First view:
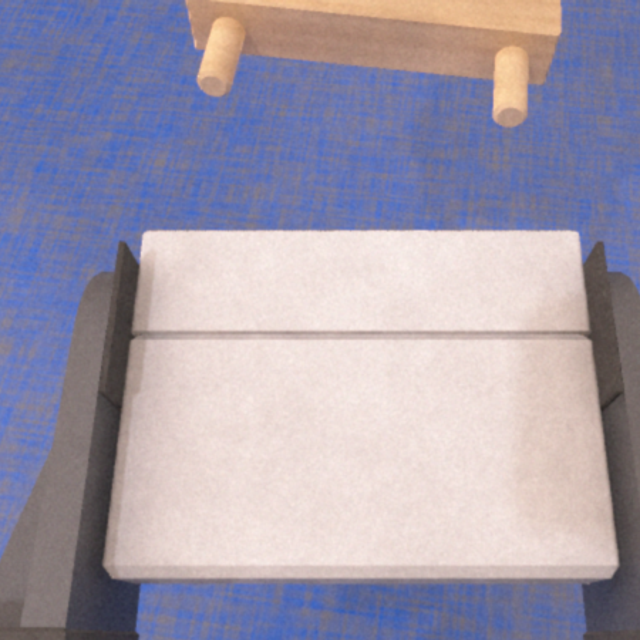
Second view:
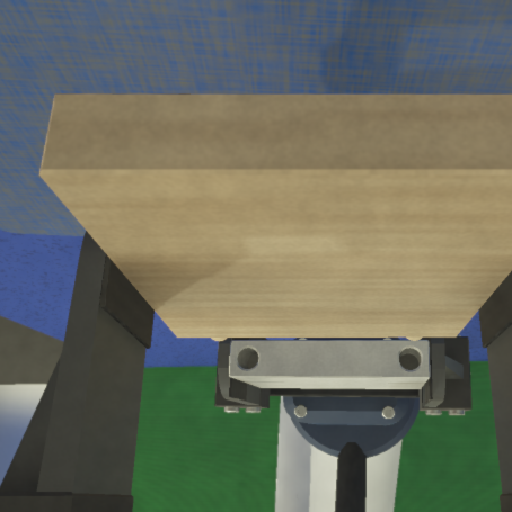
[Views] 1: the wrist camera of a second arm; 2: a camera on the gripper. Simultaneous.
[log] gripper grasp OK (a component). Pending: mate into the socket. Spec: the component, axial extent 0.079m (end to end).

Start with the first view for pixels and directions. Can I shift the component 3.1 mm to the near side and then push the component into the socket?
No. Swing the component's rear end 6° left and 6° to the near side, pivoting on its tip. Then make that move, and push it straight in.

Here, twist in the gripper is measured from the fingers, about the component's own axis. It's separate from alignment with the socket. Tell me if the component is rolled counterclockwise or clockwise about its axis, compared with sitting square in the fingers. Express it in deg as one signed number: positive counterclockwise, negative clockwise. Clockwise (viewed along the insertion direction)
0

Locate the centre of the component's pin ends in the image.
x=360, y=102

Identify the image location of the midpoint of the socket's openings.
x=361, y=249

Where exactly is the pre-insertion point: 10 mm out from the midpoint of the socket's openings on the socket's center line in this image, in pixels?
x=361, y=186

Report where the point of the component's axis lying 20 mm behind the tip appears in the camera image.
x=374, y=13

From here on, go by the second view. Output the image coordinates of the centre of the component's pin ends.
x=316, y=330

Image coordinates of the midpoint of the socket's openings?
x=327, y=358

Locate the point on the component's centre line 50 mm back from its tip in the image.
x=316, y=243

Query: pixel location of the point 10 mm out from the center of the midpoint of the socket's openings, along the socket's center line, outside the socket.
x=324, y=353

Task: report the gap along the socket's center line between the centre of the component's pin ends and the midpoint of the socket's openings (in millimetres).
27.2 mm

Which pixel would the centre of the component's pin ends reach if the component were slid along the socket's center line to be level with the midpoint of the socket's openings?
x=327, y=347

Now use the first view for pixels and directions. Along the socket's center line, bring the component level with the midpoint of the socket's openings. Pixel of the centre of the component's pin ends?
x=360, y=260

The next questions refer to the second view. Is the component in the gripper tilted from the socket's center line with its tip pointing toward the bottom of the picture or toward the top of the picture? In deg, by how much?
Down, 6°

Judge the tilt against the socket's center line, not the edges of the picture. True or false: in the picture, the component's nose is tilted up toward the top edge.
False

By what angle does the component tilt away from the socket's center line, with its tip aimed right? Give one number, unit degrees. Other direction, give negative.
-6

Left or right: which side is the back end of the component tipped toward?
Right
